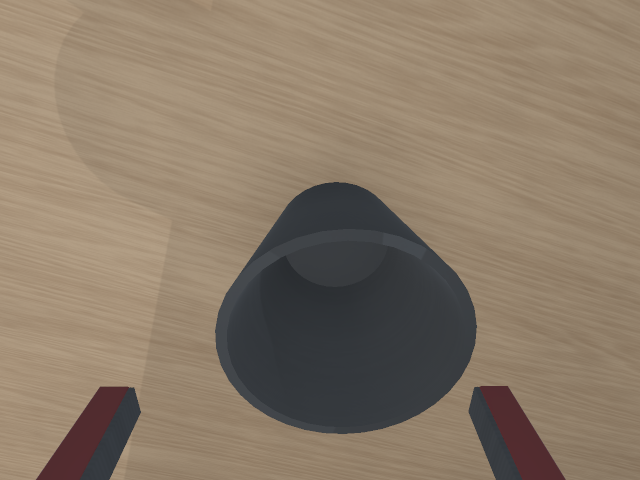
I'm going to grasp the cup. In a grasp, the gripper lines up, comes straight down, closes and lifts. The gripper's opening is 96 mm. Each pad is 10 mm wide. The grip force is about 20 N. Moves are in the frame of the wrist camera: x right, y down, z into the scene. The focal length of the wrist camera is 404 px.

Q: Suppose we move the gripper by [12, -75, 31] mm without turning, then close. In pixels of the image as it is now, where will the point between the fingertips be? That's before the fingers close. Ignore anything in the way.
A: [340, 160]

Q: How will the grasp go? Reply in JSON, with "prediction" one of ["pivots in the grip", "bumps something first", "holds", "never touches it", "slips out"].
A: {"prediction": "slips out"}
